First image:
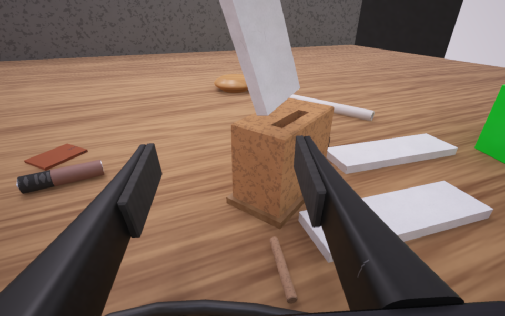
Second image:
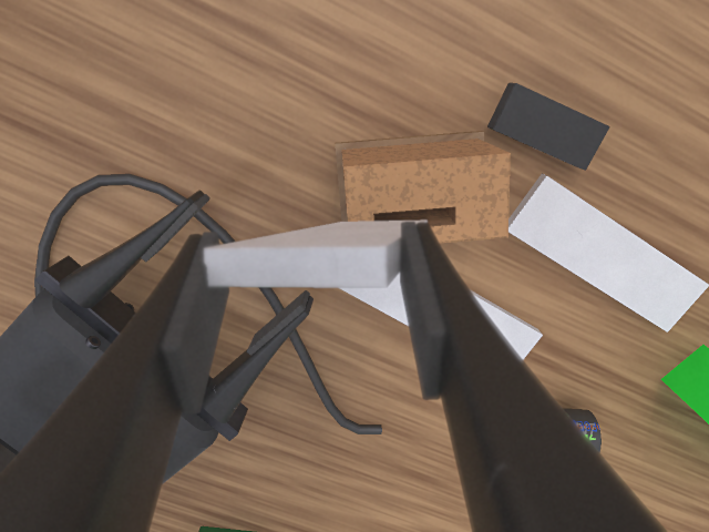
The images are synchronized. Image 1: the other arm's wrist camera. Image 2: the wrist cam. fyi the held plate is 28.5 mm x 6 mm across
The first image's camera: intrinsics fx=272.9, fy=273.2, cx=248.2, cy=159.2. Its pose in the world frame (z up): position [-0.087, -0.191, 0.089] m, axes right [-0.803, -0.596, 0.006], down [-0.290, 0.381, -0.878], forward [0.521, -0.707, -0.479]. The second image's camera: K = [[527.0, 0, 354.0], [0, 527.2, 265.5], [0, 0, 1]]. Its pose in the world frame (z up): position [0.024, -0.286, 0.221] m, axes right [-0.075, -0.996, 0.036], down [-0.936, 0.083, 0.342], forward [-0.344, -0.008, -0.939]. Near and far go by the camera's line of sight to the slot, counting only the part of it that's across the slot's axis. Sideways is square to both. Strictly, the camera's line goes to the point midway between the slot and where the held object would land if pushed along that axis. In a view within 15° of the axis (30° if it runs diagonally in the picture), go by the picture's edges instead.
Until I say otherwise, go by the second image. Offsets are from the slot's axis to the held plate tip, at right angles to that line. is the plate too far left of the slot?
yes

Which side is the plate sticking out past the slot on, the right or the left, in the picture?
left

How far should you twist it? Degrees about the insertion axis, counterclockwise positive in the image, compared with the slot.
+2

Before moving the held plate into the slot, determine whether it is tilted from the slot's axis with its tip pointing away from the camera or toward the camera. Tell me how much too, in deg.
17° away
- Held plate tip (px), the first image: (279, 101)
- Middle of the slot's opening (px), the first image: (291, 118)
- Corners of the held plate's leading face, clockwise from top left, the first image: (256, 116), (289, 89), (300, 88), (267, 116)
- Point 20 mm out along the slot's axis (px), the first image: (294, 78)
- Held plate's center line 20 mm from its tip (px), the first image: (267, 57)
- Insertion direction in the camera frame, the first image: [-0.01, 0.88, 0.48]
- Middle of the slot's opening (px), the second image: (415, 219)
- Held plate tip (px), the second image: (384, 229)
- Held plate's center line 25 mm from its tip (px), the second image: (371, 235)
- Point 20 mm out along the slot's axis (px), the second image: (424, 235)
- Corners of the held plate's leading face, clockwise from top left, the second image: (341, 221), (427, 220), (427, 238), (342, 239)
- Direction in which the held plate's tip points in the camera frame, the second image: [0.20, -0.12, 0.97]
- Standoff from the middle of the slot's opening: 11 mm
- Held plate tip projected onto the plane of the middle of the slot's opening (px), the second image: (381, 220)
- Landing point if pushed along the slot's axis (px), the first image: (278, 124)
